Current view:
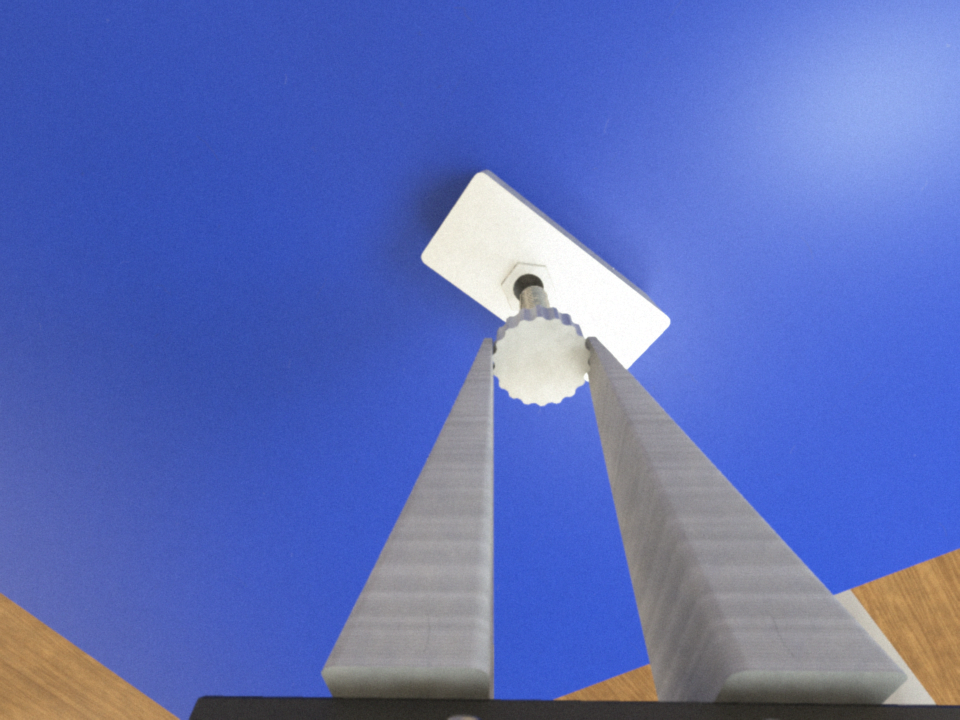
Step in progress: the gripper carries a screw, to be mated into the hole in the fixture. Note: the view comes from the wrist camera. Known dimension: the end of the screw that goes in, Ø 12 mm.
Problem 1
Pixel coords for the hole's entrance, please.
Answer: (528, 288)
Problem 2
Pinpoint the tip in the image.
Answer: (533, 299)
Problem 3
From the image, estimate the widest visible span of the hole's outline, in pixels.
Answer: 31 px
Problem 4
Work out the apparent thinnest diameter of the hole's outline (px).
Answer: 30 px
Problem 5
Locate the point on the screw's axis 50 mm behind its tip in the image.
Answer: (539, 350)
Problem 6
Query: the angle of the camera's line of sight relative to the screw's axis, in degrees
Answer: 18°
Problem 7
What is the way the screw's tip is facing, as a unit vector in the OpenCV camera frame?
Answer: [0.07, -0.43, 0.90]
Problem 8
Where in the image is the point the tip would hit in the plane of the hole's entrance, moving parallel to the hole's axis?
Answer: (533, 294)
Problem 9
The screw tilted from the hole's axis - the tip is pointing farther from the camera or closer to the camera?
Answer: Closer
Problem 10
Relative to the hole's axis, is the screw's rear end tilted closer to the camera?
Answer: No
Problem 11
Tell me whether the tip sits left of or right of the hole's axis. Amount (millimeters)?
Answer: Right, 1.7 mm
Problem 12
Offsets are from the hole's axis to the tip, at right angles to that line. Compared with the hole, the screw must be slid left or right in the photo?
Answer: Left
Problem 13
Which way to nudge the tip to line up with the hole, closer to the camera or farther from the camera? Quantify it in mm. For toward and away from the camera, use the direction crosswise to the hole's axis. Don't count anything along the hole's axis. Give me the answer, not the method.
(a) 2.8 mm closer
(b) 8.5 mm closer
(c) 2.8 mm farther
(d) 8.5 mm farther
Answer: a
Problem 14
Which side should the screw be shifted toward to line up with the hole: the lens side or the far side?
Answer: the lens side
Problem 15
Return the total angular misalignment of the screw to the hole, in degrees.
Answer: 2°
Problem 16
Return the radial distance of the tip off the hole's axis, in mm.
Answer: 3.3 mm
